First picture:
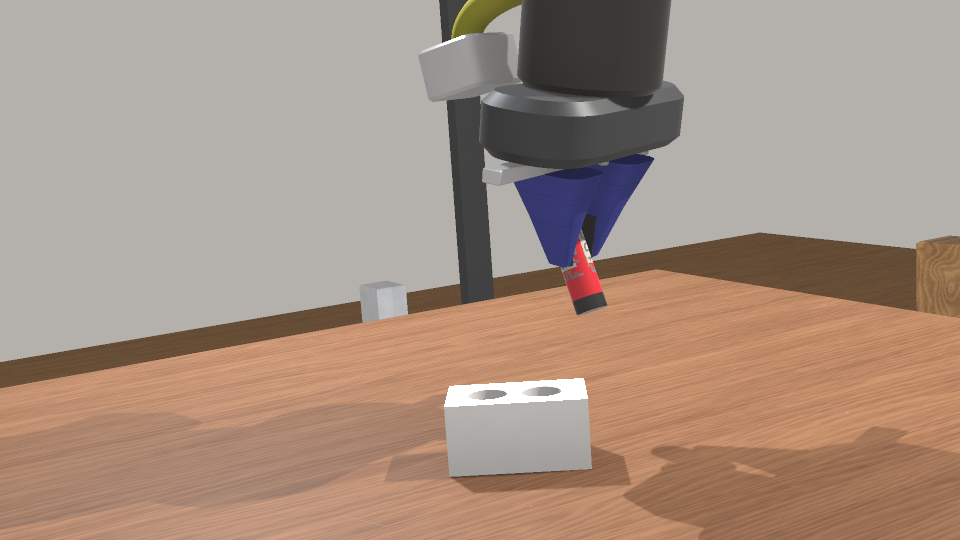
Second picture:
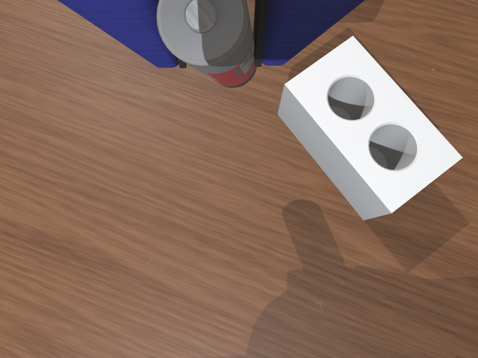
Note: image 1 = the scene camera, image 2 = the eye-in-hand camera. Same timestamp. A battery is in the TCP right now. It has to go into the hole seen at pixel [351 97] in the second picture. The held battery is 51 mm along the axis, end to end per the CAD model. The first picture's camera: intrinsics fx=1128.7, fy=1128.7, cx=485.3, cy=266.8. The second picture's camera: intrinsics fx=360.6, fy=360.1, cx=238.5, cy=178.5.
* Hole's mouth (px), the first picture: (541, 390)
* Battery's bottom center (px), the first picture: (592, 310)
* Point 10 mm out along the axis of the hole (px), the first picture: (540, 367)
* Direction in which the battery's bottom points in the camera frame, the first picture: [0.31, 0.94, -0.12]
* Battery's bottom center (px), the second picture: (232, 62)
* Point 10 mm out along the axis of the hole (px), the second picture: (360, 84)
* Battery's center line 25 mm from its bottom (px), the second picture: (222, 46)
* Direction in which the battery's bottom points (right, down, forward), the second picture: [0.08, -0.18, 0.98]
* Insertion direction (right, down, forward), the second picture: [0.02, 0.19, 0.98]
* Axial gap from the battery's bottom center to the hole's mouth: 26 mm
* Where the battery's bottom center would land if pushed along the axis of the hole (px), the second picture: (235, 98)
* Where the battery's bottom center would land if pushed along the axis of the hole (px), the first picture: (595, 367)
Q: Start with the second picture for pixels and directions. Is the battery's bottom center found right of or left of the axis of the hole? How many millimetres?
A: 39 mm left
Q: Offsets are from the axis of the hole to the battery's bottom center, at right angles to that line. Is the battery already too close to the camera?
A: Yes
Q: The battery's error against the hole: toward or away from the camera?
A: Toward
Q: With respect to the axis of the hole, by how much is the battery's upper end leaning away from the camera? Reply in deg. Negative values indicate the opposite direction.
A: -21
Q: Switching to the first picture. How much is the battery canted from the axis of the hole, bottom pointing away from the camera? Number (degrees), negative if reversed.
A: -16
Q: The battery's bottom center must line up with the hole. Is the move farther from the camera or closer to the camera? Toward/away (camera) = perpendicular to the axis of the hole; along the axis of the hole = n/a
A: Closer
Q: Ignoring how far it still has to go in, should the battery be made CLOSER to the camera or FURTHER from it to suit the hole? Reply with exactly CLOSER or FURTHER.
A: CLOSER
